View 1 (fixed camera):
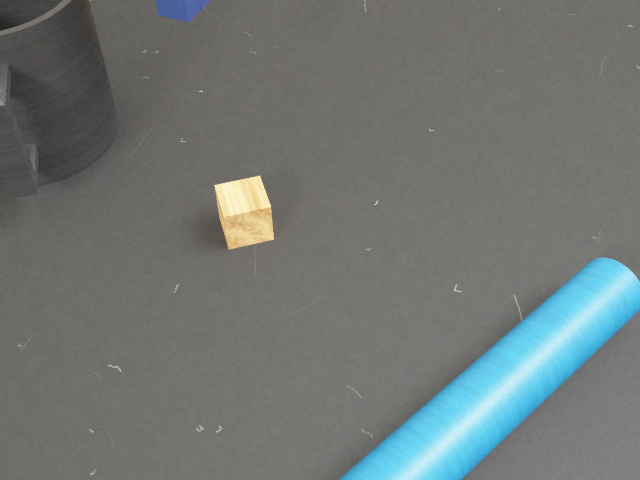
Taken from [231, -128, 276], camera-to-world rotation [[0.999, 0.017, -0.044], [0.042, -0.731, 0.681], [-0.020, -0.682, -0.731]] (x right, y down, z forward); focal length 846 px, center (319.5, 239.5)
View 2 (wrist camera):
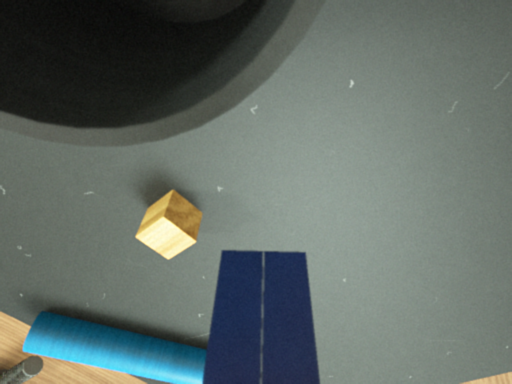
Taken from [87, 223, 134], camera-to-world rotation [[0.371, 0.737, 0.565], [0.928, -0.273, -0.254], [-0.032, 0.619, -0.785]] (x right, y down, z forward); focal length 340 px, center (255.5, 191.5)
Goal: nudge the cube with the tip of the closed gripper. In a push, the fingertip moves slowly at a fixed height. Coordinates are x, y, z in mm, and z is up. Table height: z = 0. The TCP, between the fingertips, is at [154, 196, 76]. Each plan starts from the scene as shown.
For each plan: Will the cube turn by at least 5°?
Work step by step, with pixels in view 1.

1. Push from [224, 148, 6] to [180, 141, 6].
Center of mass: [244, 212]
Path: [342, 200] to [245, 210]
Looking along the push, its line passes 6 mm right of the center of mass.
Pushing on the right turns it counterclockwise.
Answer: Yes

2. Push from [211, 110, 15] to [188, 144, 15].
Center of mass: [244, 212]
Path: [309, 247] to [261, 189]
Looking along the push, its line passes 11 mm right of the center of mass.
Pushing on the right turns it counterclockwise.
Answer: Yes
